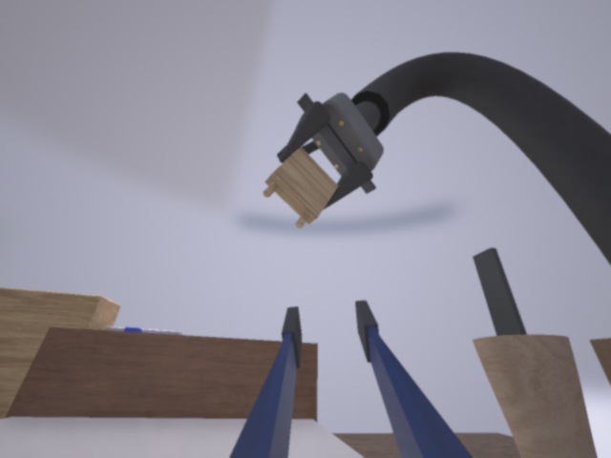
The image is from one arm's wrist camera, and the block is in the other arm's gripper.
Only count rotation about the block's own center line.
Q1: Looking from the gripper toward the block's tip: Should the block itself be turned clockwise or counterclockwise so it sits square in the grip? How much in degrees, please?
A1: counterclockwise, 5°
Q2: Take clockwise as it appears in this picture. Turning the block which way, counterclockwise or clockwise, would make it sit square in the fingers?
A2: clockwise
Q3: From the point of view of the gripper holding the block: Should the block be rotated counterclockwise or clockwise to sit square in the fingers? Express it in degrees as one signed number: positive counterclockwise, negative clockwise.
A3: 5
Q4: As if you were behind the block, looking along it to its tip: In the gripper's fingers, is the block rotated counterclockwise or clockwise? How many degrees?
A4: clockwise, 5°
